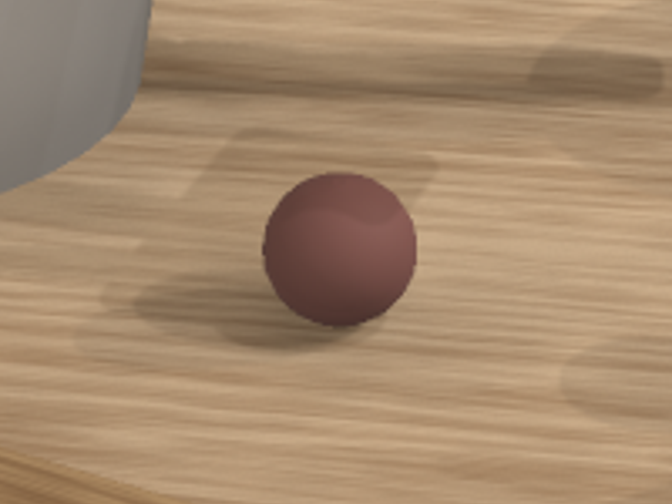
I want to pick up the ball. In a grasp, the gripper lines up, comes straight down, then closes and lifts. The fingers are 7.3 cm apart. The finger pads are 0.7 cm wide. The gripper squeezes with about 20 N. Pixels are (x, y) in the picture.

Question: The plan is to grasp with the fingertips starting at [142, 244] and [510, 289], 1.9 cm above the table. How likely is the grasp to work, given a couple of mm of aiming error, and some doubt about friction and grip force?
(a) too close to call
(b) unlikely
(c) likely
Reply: b
